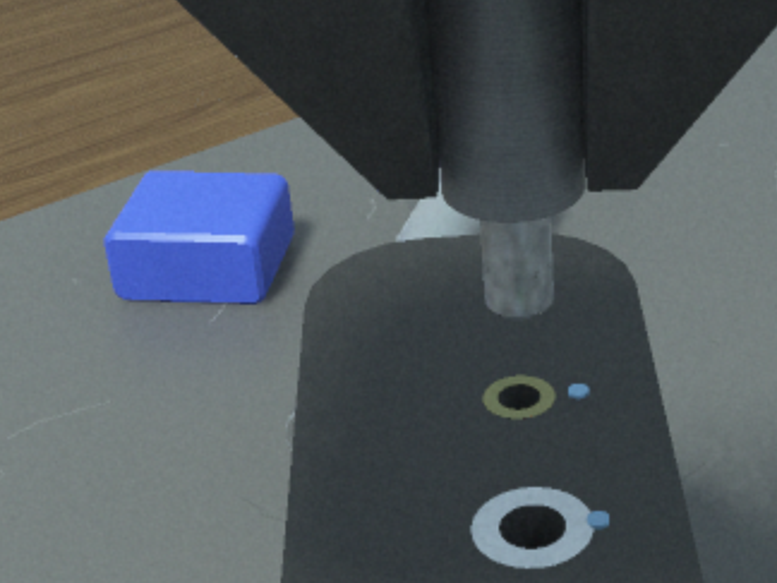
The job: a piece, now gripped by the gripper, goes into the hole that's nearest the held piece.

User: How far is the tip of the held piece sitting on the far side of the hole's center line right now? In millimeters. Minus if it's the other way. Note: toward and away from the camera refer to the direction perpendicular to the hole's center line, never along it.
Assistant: 0
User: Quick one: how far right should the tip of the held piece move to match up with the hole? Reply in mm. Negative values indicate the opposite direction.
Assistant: 0
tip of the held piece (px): (520, 306)
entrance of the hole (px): (532, 526)
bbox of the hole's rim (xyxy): [498, 504, 566, 549]
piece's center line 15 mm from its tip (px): (511, 139)
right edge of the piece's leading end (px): (543, 305)
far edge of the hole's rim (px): (531, 505)
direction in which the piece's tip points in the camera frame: [0.02, 0.84, 0.54]
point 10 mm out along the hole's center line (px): (528, 435)
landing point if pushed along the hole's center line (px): (531, 526)
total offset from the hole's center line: 0 mm
